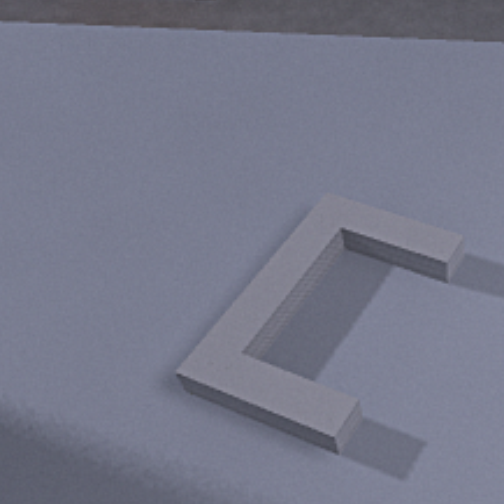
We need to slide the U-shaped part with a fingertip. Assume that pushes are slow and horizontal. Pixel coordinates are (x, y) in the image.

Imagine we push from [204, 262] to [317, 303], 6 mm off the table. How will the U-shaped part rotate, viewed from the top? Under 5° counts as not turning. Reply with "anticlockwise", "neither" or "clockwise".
neither

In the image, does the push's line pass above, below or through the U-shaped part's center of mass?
Through it

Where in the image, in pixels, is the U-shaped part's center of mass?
[313, 302]

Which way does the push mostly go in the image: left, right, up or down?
right
